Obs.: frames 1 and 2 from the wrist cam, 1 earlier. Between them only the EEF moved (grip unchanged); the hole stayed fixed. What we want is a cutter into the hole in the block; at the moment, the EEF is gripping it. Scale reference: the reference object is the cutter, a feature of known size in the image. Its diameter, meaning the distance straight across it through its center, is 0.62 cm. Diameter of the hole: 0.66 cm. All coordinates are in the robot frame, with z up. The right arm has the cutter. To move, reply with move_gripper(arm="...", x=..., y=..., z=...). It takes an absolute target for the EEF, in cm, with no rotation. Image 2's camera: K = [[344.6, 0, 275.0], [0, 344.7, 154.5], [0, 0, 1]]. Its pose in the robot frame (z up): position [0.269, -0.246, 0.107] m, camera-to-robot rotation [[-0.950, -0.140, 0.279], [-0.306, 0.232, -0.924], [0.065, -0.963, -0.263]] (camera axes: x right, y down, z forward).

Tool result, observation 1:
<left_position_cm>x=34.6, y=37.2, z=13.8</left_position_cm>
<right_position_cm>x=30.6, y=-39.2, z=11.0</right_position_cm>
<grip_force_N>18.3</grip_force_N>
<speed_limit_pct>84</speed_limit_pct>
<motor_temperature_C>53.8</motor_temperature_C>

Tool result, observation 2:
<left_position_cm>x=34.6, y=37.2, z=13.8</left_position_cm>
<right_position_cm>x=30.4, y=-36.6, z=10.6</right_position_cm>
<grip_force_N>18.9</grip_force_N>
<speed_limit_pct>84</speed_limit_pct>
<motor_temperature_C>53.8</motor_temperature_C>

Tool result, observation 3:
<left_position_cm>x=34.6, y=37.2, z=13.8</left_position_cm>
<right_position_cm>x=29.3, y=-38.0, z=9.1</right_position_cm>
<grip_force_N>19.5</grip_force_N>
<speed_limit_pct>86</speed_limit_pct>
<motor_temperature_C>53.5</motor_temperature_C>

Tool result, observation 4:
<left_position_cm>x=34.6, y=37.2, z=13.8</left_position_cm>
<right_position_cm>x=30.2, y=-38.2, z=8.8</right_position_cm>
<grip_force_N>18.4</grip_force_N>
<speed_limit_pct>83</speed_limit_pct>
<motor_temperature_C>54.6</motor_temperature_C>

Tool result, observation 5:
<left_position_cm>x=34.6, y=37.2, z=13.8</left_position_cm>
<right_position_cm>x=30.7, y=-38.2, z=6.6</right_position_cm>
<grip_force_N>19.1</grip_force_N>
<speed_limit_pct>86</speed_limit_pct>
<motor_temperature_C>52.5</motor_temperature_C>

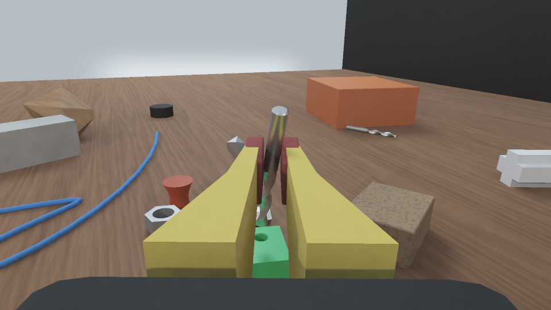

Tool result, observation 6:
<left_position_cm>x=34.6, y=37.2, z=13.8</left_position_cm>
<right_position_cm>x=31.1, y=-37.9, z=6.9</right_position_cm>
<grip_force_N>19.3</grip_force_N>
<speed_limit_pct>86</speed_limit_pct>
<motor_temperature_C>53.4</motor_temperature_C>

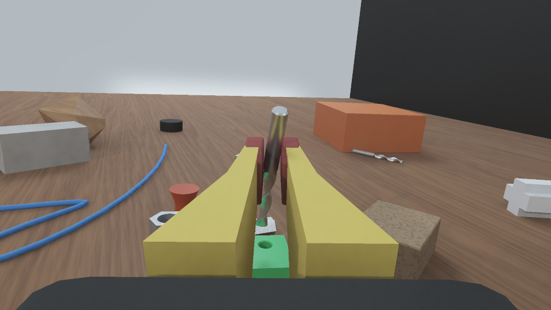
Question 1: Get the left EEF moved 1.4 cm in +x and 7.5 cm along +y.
move_gripper(arm="left", x=36.0, y=44.7, z=13.8)
